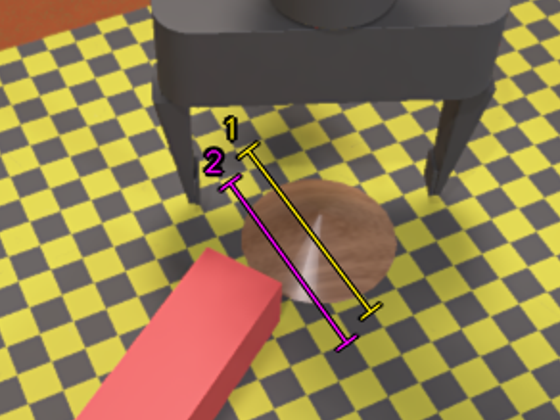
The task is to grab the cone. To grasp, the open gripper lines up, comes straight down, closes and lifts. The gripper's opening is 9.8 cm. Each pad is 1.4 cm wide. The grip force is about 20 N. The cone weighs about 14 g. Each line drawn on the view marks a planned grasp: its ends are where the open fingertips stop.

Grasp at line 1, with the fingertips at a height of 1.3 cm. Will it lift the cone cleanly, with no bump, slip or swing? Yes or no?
No
